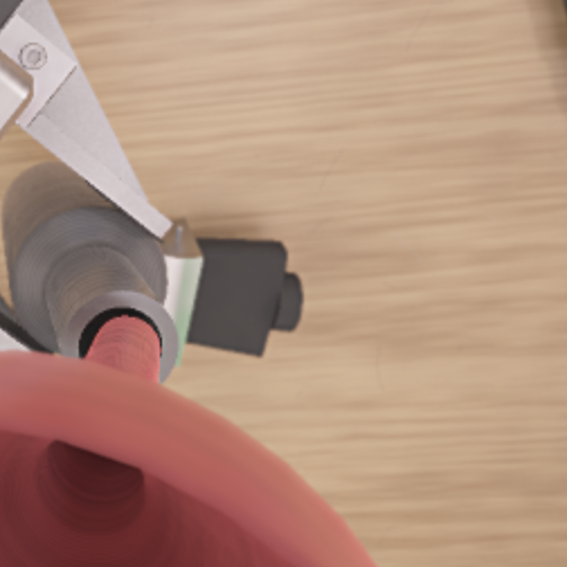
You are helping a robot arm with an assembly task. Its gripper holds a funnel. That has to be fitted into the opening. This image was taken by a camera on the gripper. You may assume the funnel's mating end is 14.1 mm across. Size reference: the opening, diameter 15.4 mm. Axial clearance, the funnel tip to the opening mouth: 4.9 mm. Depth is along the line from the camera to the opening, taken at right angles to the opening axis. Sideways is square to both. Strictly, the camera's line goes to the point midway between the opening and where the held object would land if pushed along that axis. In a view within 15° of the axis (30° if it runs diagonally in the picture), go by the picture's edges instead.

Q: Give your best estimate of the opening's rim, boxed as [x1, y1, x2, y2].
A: [78, 307, 162, 387]
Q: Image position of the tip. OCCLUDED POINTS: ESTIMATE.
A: (127, 347)
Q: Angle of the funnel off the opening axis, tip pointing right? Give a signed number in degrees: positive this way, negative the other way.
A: 14
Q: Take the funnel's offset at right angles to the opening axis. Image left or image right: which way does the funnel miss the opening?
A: Image right
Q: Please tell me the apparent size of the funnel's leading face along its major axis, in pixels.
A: 66 px
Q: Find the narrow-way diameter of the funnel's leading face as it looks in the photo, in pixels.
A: 61 px
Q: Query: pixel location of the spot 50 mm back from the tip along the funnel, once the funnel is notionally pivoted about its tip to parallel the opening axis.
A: (216, 522)
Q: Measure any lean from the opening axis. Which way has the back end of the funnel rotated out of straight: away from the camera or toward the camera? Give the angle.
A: Toward the camera, 9°
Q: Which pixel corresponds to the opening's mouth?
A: (120, 347)
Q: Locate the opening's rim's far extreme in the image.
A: (138, 383)
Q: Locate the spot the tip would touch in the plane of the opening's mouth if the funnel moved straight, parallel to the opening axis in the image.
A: (122, 337)
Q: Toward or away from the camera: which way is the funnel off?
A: Toward the camera
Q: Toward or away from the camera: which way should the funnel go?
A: Away from the camera
